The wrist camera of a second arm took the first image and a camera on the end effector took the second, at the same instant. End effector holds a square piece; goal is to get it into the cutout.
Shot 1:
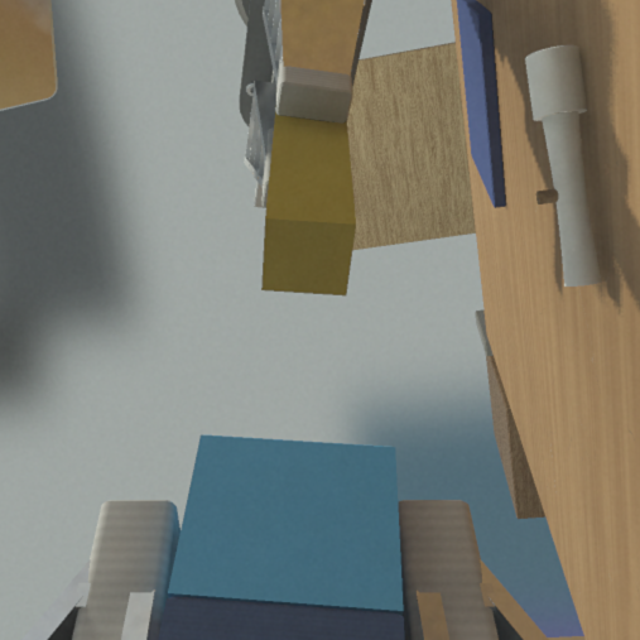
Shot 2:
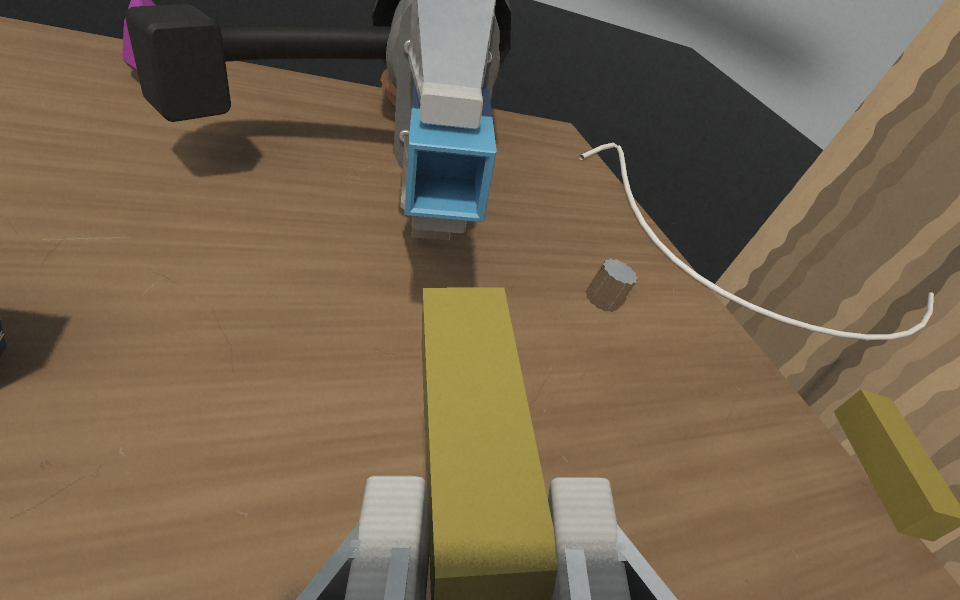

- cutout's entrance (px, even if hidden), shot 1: (296, 495)
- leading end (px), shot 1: (307, 258)
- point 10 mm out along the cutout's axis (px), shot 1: (300, 437)
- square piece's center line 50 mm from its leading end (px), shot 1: (308, 145)
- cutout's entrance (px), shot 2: (448, 185)
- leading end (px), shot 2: (461, 317)
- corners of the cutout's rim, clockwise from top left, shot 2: (417, 152), (486, 159), (477, 215), (413, 209)
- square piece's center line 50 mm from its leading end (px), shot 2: (485, 527)
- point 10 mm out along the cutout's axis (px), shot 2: (448, 204)
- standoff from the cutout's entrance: 56.3 mm
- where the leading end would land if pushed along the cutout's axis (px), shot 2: (457, 181)
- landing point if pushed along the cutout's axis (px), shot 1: (285, 505)

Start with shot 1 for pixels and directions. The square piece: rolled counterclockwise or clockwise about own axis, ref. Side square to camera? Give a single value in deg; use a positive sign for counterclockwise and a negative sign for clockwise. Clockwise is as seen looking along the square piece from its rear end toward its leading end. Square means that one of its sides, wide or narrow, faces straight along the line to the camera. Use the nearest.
4.0

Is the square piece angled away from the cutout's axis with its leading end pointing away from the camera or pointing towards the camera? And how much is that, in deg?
towards, 3.1 degrees

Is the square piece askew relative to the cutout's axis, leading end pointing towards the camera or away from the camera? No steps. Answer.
towards

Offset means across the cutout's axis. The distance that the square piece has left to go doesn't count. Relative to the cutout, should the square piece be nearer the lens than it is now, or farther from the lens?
Nearer

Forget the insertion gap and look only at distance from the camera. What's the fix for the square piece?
Move it toward the camera.

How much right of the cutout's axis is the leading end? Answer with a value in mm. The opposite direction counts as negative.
-1.4

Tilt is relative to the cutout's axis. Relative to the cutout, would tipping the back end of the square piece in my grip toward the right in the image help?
Yes

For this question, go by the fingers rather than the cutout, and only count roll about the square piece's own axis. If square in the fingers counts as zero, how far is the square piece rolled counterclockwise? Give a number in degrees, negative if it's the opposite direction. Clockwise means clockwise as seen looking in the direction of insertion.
-4.9

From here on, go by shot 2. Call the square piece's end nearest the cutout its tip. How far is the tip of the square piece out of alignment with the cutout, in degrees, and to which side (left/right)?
3.3 degrees, left
